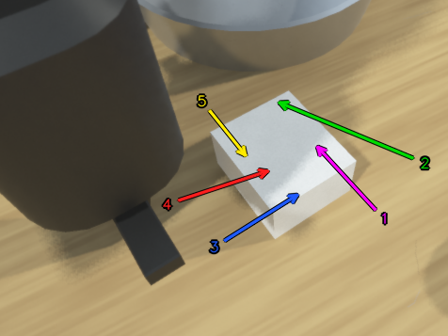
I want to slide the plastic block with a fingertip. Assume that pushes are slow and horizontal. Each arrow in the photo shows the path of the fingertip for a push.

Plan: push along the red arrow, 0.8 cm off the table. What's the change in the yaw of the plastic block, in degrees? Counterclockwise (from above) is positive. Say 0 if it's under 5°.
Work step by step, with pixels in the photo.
The push goes from (179, 200) to (267, 171).
In the photo, it goes mostly right.
The center of mass is at (282, 162).
The push's line passes through the center of mass.
Pushing right, through the center of mass, slides it with almost no turn.
Answer: 0
